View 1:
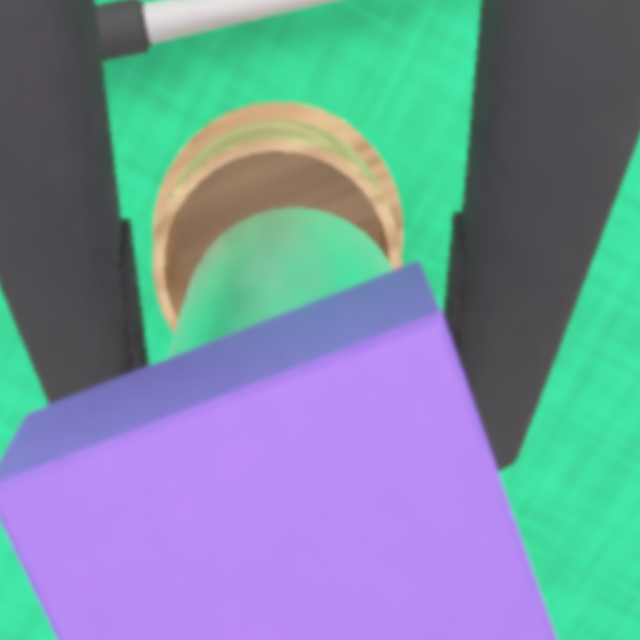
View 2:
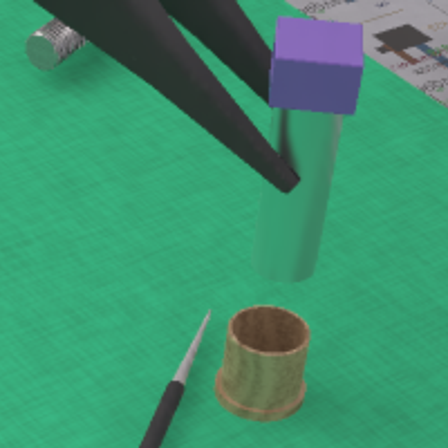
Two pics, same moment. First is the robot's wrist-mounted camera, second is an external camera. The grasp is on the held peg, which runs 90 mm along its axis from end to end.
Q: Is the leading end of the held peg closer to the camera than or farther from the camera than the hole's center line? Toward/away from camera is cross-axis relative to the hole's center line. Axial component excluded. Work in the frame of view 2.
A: Farther

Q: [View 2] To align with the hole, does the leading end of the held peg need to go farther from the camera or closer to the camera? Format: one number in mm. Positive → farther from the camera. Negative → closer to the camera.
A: -1.9

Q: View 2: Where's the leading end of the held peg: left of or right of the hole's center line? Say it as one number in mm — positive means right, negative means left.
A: 1.2

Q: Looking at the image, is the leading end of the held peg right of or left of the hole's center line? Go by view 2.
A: Right

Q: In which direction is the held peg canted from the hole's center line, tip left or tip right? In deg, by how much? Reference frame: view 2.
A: 0 deg
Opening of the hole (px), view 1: [276, 268]
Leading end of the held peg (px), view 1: [293, 319]
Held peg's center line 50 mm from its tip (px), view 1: [294, 441]
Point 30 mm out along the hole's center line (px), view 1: [275, 314]
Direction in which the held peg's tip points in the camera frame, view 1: [0.02, -0.39, 0.92]
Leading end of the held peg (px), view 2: [283, 263]
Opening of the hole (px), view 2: [269, 329]
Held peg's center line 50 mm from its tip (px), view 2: [302, 146]
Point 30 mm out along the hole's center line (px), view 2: [279, 265]
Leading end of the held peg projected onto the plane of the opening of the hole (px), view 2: [272, 327]
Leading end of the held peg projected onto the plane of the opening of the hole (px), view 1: [292, 272]

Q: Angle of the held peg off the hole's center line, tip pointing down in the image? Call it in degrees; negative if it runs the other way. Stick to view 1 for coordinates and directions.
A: 0

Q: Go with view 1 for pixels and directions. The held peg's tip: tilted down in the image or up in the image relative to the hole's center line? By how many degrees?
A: 0 deg
